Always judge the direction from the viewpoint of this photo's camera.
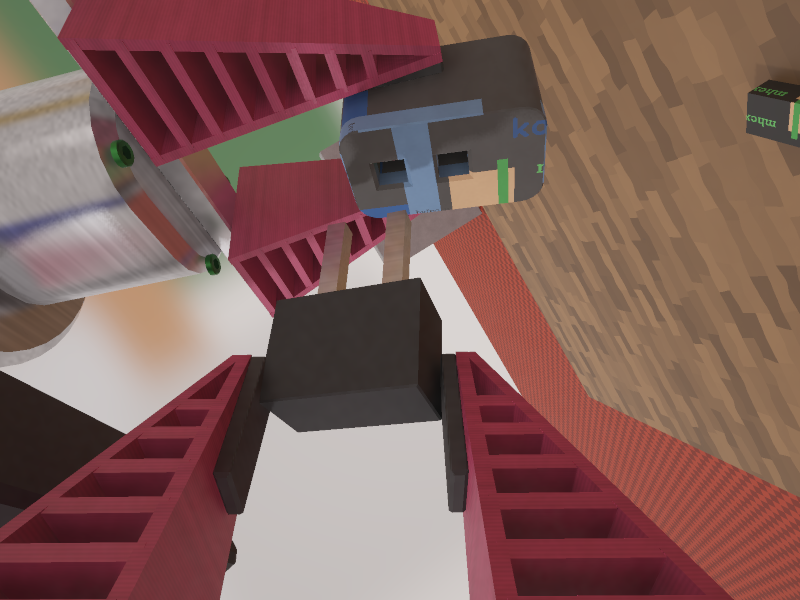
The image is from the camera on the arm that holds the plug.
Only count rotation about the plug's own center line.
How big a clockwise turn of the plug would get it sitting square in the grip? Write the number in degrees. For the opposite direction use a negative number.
17
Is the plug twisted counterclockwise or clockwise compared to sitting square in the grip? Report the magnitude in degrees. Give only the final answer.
Counterclockwise, 17°
